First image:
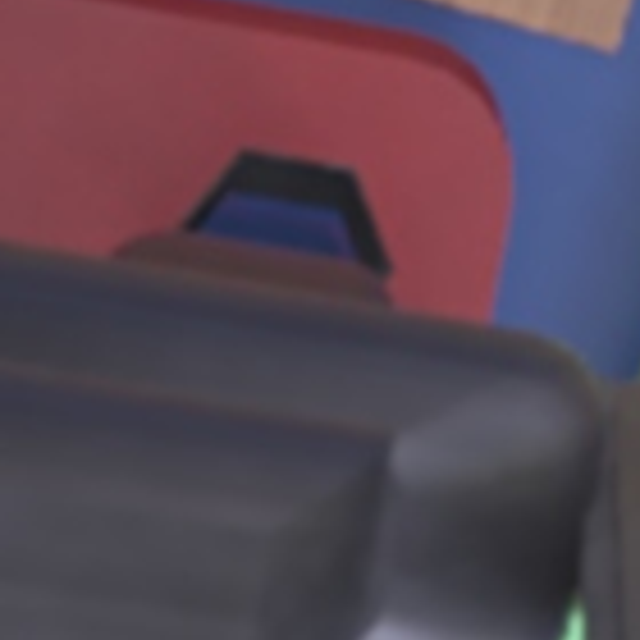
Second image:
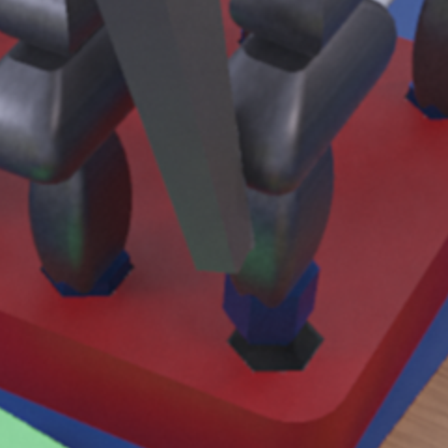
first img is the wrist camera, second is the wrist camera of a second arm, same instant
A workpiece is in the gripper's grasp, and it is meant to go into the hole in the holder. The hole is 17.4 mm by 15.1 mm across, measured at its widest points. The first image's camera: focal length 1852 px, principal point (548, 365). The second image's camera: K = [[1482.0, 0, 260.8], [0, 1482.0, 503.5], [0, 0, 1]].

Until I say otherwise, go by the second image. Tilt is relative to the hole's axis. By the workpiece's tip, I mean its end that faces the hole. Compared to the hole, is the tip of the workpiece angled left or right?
Left.

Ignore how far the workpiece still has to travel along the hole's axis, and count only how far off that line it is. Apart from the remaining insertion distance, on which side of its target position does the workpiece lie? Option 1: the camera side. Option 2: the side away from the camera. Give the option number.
2

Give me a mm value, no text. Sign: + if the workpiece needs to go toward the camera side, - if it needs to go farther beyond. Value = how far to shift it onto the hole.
1.0

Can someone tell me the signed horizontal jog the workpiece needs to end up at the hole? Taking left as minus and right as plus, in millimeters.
+1.8 mm

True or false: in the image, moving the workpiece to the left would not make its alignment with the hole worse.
False
